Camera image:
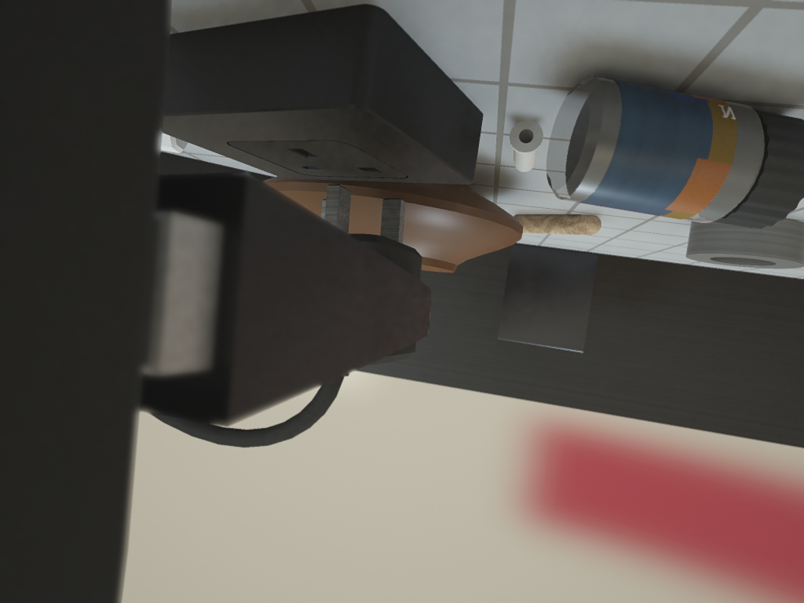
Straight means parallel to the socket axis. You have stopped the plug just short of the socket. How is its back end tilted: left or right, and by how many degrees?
Right, 4°
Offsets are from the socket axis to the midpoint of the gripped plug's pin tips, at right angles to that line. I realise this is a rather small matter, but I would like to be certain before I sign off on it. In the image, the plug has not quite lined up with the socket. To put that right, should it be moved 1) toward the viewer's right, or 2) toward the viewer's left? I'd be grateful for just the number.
2
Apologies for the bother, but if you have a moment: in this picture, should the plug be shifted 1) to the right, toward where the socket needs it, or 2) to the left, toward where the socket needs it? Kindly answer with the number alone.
2
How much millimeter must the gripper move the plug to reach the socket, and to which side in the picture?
10.4 mm to the left
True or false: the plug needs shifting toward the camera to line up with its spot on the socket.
True
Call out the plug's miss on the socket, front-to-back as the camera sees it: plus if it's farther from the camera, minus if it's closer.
+4.8 mm
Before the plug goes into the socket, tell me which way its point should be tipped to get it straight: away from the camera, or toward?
Toward
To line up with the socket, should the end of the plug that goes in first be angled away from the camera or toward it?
toward
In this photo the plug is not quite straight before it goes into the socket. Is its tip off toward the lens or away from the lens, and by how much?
Away from the lens, 3°
